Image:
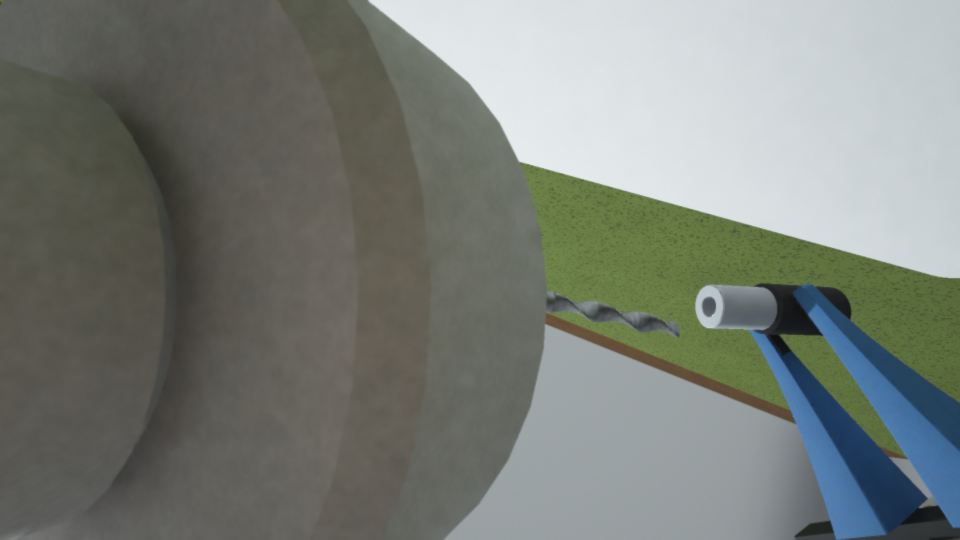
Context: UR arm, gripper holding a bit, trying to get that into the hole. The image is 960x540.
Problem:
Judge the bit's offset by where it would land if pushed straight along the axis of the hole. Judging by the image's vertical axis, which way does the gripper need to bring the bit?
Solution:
Up
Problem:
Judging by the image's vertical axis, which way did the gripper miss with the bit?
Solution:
Down
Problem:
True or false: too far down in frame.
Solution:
True
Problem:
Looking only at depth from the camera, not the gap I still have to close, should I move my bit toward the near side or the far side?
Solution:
Toward the far side.
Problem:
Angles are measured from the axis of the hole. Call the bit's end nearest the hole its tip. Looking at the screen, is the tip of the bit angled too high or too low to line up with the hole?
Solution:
Too low
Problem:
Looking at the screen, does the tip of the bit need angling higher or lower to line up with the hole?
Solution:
Higher
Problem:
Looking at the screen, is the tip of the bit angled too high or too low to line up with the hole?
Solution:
Too low
